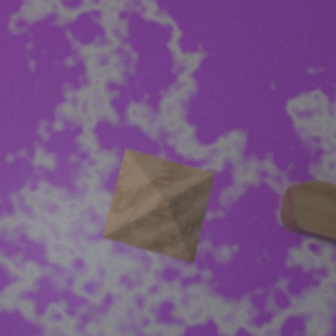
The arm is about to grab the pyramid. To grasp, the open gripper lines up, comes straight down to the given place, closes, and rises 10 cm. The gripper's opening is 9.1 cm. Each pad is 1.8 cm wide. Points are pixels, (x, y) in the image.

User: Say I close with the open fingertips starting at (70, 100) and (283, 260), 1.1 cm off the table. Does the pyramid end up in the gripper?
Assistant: No
